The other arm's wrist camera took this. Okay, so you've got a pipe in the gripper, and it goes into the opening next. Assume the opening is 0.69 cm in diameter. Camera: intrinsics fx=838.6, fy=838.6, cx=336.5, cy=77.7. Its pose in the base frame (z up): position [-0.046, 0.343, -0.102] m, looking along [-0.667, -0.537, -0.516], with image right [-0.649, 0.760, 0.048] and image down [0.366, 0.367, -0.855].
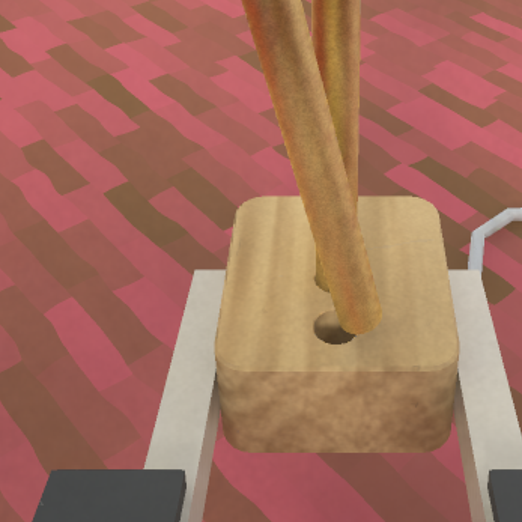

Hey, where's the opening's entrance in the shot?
(336, 325)
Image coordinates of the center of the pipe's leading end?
(360, 316)
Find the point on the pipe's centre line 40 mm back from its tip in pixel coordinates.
(299, 101)
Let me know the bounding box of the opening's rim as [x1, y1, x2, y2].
[313, 309, 358, 343]
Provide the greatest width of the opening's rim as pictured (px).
45 px
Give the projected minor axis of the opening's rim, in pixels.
34 px
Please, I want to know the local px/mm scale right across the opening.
6.5
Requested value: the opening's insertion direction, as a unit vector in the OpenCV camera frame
[0.00, 0.86, 0.51]
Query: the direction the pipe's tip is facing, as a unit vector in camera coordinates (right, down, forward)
[0.20, 0.82, 0.53]
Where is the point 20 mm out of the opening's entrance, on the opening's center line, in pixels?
(336, 226)
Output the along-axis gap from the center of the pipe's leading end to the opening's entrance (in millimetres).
4 mm
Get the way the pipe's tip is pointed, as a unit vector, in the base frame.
[-0.19, 0.17, -0.97]
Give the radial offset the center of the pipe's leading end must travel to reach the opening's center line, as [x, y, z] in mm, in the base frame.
[1.2, -3.7, -0.2]
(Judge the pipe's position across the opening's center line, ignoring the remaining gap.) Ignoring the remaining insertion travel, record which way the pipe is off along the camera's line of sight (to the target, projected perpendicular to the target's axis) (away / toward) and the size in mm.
Toward, 1 mm
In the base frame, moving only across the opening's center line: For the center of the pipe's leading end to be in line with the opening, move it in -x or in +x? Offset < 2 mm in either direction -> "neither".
neither
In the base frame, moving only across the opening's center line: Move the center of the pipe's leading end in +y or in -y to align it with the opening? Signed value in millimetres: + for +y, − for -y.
-4
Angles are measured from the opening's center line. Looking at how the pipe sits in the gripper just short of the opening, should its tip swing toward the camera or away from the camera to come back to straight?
Its tip should swing 2.3° toward the camera.
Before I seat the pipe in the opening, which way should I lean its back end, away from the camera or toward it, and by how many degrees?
Away from the camera, by 2.3 degrees.
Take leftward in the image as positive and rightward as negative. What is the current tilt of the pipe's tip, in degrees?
-11.8°
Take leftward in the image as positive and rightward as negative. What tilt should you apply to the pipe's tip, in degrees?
11.8°
